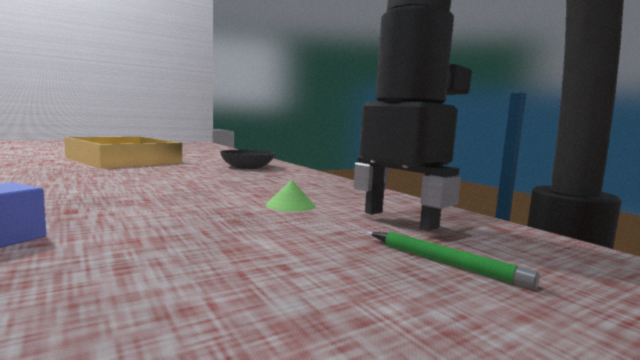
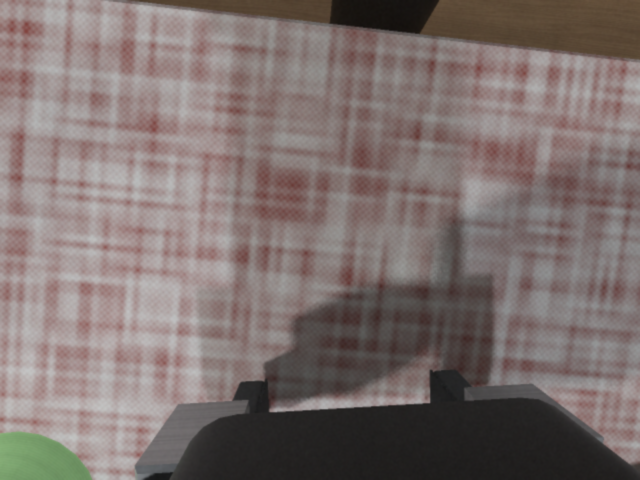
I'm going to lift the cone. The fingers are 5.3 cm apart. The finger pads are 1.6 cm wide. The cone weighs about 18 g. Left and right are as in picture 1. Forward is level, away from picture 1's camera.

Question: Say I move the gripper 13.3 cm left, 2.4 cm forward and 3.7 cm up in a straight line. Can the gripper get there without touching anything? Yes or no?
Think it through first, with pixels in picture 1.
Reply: Path of the gripper's tip: (399, 220) to (256, 168)
Height above the table: 0.6 cm to 4.3 cm
Nothing is in the way.
Answer: Yes
